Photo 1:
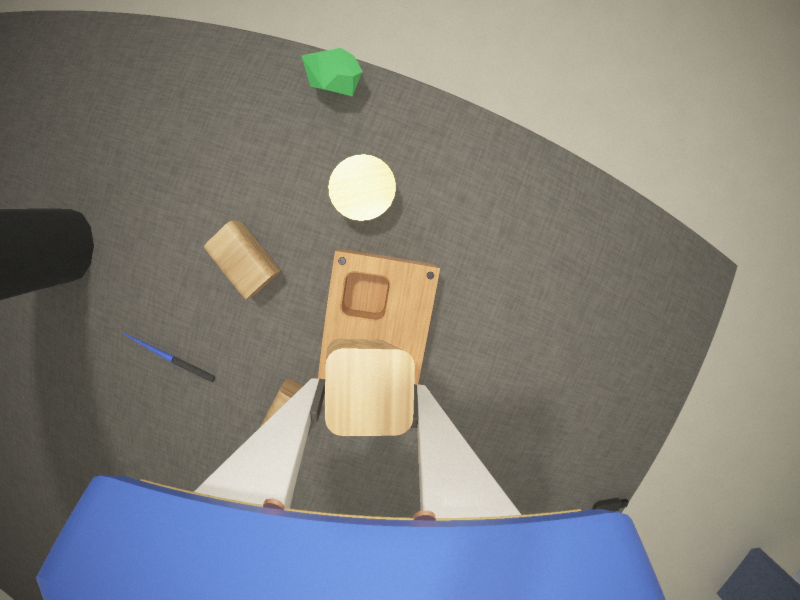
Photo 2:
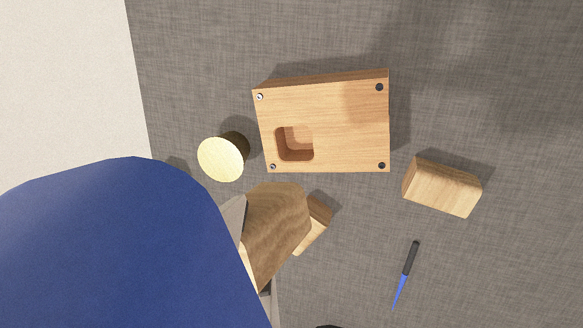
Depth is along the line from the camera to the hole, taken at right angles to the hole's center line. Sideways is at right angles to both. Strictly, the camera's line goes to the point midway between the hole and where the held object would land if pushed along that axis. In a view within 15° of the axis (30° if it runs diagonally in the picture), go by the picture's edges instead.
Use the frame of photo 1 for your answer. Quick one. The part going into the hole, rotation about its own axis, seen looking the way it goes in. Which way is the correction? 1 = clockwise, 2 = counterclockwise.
1
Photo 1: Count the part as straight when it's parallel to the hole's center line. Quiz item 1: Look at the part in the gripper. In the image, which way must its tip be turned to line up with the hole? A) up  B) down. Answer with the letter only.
A
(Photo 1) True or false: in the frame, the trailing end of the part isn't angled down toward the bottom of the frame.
True
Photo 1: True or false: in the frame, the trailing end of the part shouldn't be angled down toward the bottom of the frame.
False
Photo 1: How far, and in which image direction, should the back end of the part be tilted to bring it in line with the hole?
7° to the left
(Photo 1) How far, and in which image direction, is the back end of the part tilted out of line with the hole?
7° to the right
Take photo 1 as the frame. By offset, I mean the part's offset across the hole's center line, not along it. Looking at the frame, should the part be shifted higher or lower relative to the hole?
Higher
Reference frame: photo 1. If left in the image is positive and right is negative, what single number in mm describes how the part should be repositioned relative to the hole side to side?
-1.1 mm
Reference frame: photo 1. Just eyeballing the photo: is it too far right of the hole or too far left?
It's too far left.
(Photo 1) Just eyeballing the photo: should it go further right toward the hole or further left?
It should go further right.
